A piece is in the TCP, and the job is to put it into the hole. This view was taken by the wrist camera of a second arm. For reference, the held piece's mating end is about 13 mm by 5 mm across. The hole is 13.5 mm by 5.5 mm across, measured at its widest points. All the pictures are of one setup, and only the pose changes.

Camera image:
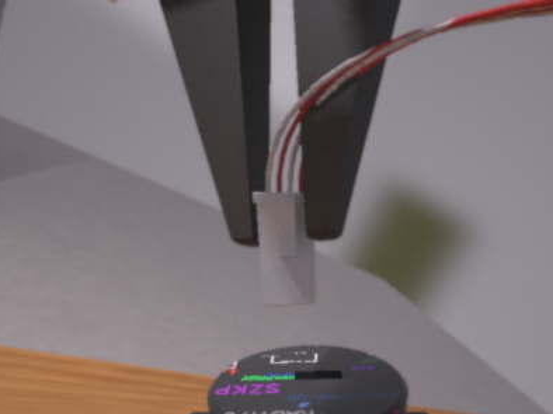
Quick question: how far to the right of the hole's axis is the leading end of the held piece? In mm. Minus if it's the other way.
-7.1

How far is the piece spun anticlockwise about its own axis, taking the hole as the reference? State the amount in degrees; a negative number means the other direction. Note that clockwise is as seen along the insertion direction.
6

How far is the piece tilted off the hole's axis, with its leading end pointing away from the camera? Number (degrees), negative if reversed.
0
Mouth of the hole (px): (318, 374)
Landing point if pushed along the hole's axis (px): (292, 382)
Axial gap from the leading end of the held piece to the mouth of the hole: 22.6 mm

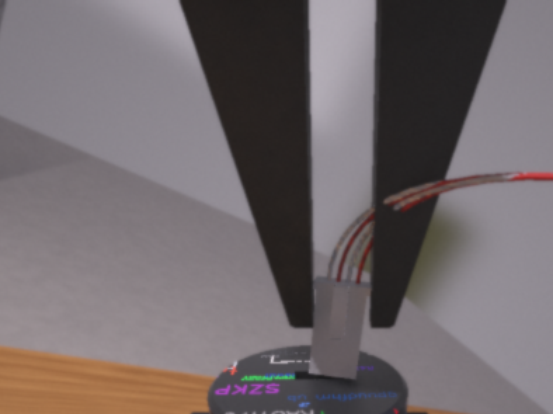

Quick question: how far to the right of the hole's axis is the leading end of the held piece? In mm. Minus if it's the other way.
4.1

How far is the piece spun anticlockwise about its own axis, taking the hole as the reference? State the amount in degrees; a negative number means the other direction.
-8

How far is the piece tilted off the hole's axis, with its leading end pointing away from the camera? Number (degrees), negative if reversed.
3
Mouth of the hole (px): (318, 374)
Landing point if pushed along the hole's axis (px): (332, 375)
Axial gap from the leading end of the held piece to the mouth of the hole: 0.9 mm

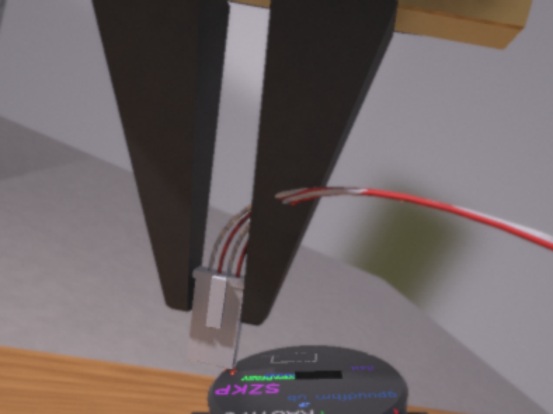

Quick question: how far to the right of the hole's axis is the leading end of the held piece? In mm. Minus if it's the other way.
-29.8

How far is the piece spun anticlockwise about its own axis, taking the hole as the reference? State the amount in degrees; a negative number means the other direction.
-5

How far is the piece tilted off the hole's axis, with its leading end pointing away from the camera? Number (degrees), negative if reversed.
4
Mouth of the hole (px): (318, 374)
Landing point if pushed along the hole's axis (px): (212, 368)
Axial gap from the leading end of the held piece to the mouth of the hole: 2.4 mm

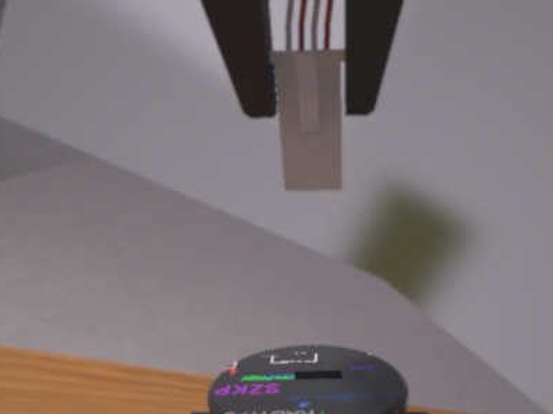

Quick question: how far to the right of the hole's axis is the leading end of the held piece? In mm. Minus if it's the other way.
-0.1

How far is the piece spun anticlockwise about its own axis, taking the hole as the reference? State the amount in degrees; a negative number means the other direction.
-4

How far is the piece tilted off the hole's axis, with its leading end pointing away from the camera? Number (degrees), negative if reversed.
14
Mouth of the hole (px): (318, 374)
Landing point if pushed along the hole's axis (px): (318, 382)
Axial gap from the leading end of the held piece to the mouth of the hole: 50.1 mm

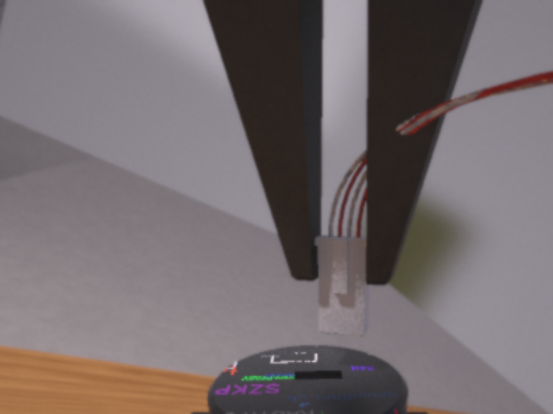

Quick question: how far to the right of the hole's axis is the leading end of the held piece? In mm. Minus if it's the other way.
7.3

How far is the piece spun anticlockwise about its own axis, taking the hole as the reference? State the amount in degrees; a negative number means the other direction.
-19

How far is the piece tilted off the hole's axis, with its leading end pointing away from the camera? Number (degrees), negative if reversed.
0
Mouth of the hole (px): (318, 374)
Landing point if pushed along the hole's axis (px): (343, 366)
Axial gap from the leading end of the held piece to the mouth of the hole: 10.9 mm
